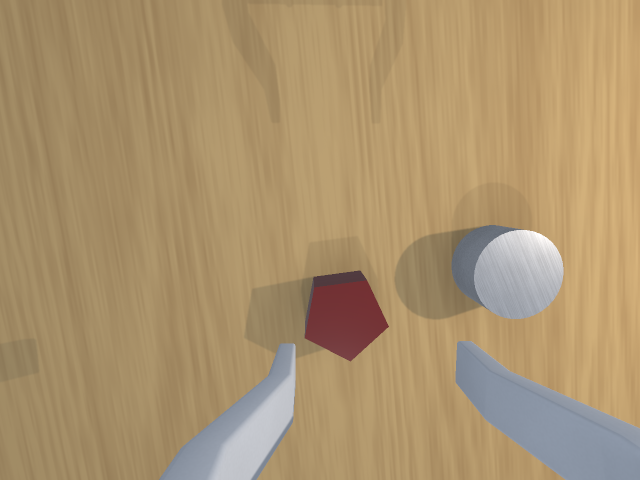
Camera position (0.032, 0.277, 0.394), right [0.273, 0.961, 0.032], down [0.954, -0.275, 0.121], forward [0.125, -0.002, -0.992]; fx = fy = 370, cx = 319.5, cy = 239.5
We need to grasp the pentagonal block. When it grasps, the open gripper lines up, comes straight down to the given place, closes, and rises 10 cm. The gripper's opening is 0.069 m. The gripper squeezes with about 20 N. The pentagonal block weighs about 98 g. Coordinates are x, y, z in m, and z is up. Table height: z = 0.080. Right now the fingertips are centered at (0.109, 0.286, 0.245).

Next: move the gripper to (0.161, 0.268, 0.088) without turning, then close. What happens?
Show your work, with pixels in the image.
Open fingertips: (299, 343) and (378, 342)
Their height above the table: 0.008 m
Way in: clear.
The fingers overlap it by 0.029 m from their tips.
They meet a corner or a slope.
That's too steep for friction to hold.
Answer: It slips out as the fingers close.

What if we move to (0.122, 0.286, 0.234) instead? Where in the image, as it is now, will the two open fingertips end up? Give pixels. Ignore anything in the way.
(306, 380) and (455, 378)

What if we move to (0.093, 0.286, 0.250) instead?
(284, 336) and (452, 334)
